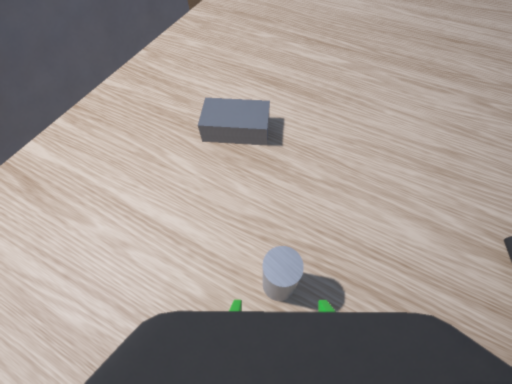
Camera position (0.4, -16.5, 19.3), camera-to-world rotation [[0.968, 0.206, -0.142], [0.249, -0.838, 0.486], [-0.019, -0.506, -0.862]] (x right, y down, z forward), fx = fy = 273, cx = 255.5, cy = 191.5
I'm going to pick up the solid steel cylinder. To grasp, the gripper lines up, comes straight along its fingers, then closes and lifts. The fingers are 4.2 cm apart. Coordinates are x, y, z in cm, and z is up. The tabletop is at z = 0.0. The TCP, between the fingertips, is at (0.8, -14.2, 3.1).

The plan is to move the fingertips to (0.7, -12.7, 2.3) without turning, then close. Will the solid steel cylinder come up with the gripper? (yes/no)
yes

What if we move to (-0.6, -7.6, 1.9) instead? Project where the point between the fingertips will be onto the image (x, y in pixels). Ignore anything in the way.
(278, 209)

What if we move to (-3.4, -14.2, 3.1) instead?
(206, 289)
